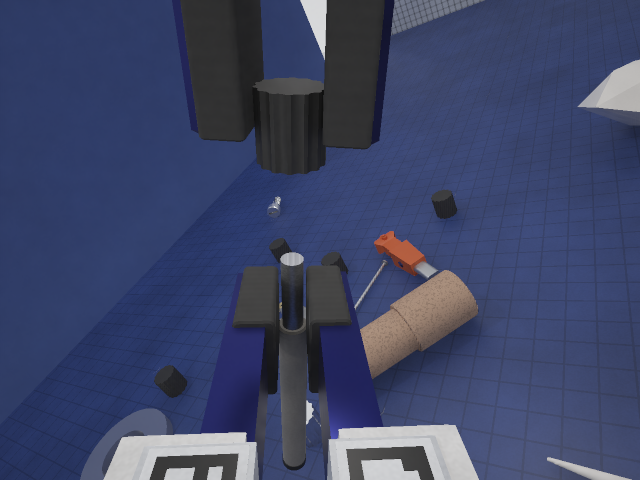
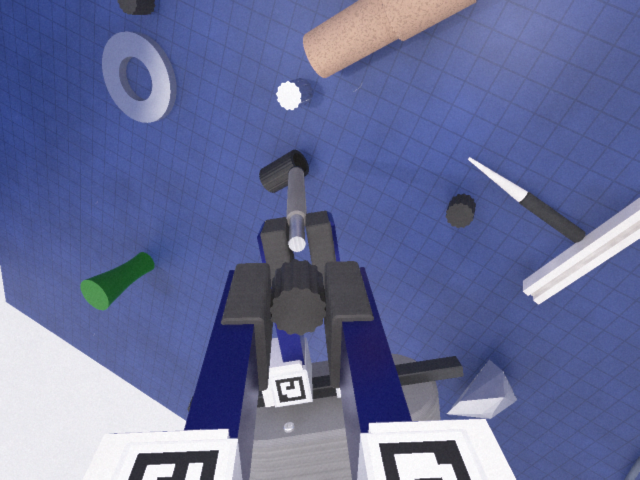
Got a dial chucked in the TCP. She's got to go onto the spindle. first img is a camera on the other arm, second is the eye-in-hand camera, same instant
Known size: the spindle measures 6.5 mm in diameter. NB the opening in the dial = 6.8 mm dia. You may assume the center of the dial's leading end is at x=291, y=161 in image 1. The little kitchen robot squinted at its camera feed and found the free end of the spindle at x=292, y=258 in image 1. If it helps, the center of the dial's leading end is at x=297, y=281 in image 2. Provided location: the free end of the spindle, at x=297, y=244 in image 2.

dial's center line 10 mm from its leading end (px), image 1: x=291, y=119
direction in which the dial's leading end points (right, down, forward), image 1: [-0.03, 0.83, 0.55]
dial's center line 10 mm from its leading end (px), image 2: x=298, y=298
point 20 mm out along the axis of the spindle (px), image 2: x=297, y=268
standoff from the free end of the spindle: 28.9 mm
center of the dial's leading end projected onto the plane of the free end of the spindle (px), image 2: x=297, y=244
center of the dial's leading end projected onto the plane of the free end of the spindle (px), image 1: x=292, y=258
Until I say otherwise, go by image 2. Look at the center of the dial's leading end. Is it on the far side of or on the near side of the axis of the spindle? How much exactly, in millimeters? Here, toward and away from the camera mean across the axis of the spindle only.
0.0 mm
